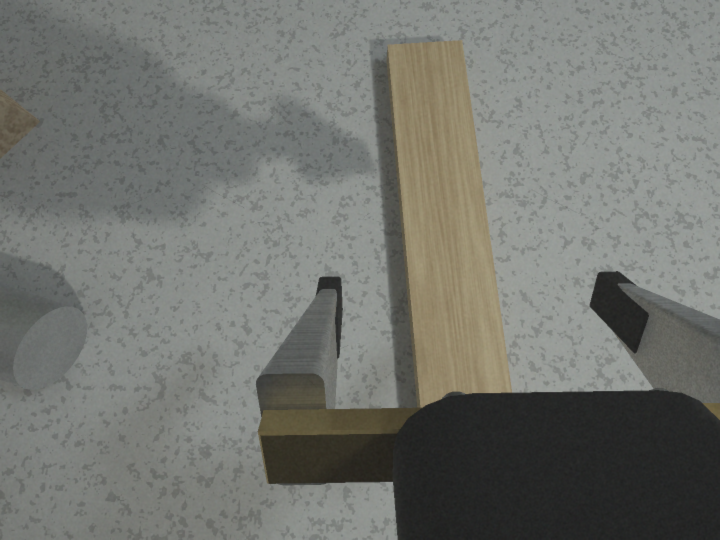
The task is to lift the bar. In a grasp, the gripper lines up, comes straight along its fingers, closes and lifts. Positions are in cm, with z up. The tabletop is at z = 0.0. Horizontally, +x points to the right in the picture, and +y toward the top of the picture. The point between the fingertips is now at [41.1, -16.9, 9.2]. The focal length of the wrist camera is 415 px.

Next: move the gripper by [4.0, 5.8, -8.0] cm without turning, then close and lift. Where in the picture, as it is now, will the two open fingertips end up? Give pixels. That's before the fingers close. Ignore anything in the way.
[426, 213] and [573, 210]

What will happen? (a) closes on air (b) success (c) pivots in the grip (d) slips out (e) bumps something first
e

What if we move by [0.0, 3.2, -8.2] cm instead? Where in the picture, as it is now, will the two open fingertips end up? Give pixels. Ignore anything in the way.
[351, 262] and [500, 259]

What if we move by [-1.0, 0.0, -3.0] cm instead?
[320, 308] and [524, 304]

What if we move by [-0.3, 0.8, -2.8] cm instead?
[339, 286] and [544, 283]
